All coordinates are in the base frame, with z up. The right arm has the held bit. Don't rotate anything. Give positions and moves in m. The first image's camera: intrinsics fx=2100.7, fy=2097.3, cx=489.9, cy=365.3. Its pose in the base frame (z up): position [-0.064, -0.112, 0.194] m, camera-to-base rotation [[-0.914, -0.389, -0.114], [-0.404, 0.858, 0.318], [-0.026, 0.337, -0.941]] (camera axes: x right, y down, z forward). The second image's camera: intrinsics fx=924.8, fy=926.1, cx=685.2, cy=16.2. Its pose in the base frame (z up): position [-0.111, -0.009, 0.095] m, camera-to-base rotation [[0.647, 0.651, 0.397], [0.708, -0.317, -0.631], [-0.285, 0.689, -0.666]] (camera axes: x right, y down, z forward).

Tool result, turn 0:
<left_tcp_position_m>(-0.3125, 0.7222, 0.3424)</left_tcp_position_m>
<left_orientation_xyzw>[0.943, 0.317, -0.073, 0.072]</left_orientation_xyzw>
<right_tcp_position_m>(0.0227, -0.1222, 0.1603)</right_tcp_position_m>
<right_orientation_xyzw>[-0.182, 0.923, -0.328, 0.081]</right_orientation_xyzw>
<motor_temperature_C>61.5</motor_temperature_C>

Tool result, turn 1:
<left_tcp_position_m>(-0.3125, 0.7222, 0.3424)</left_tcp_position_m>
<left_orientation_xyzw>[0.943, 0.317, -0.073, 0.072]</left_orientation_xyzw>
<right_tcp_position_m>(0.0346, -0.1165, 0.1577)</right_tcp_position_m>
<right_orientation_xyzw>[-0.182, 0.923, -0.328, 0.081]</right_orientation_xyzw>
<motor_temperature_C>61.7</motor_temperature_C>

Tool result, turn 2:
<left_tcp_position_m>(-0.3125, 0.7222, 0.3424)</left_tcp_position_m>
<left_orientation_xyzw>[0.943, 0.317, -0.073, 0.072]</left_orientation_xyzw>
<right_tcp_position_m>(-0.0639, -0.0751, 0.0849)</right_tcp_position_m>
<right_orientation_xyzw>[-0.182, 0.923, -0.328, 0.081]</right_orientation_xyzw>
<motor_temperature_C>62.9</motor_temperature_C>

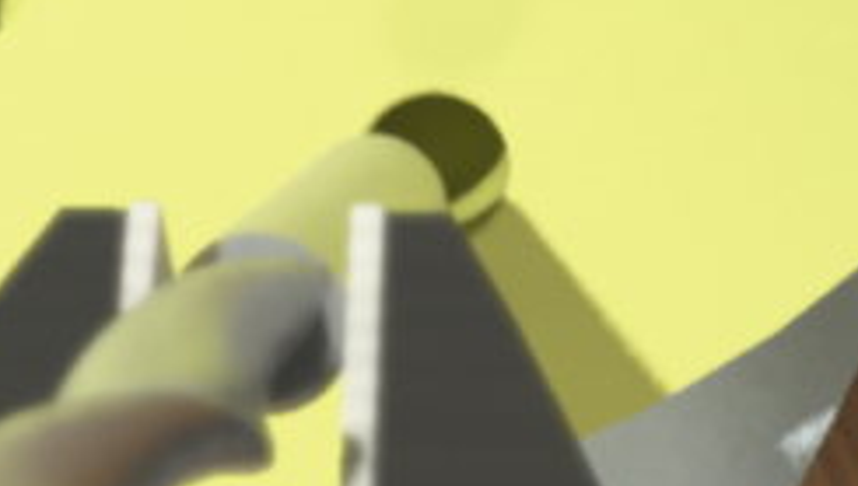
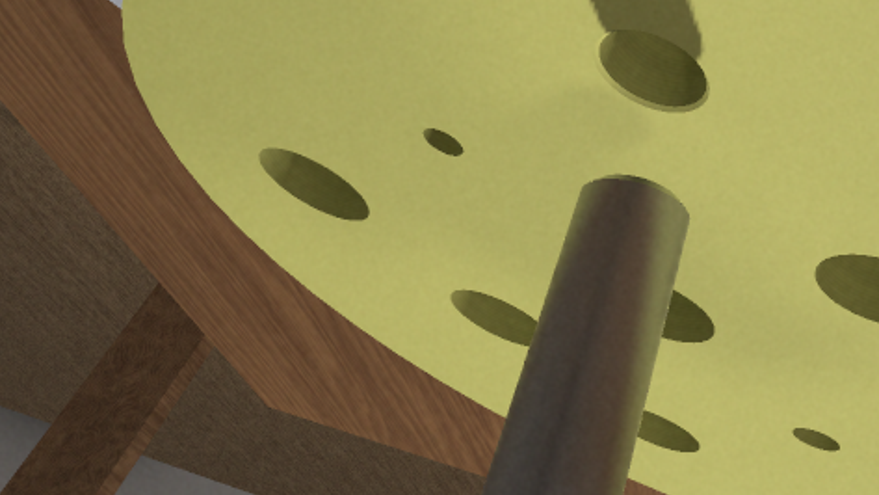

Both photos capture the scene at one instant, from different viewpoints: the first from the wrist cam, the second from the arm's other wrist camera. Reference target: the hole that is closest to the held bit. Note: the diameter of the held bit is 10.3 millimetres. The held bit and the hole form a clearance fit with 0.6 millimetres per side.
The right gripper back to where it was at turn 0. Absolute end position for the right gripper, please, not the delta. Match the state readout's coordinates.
(0.0227, -0.1222, 0.1603)

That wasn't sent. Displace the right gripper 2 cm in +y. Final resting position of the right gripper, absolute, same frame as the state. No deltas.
(-0.0639, -0.0551, 0.0849)
